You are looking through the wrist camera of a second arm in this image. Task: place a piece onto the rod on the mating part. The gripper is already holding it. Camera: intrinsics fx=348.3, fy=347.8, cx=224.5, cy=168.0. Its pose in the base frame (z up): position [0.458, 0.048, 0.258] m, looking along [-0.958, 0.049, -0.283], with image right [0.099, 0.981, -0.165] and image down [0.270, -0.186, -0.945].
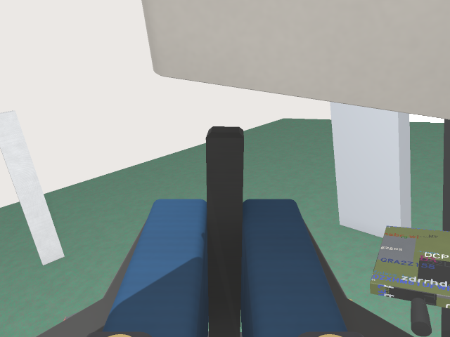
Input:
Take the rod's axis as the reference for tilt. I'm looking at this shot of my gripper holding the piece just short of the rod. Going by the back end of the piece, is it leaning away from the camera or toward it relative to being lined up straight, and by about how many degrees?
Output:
Toward the camera, 29°
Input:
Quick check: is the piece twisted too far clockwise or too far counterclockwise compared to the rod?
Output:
clockwise
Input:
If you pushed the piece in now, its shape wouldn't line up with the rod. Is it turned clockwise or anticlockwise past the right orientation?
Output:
It's turned clockwise past it.
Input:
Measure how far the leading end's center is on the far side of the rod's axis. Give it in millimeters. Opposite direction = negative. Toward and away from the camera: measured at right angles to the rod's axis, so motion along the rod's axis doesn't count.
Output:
+1.8
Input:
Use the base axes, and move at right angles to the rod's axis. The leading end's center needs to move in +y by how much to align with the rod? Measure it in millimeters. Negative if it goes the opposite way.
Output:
-14.1
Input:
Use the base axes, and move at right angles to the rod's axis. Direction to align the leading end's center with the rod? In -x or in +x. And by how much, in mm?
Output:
-x, 1.4 mm
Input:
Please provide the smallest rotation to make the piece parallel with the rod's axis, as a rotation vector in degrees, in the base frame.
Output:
[-3, -28, 5]
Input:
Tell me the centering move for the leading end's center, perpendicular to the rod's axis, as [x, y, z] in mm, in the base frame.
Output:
[-1.4, -14.1, 2.4]
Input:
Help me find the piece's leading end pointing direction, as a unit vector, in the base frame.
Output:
[-0.52, -0.09, -0.85]
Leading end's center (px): [321, 24]
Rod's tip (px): [225, 129]
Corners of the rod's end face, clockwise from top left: [212, 126], [239, 126], [239, 132], [210, 132]
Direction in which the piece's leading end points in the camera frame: [0.00, 0.68, 0.74]
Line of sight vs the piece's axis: 66°
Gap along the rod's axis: 16.1 mm
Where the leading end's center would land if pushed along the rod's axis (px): [312, 129]
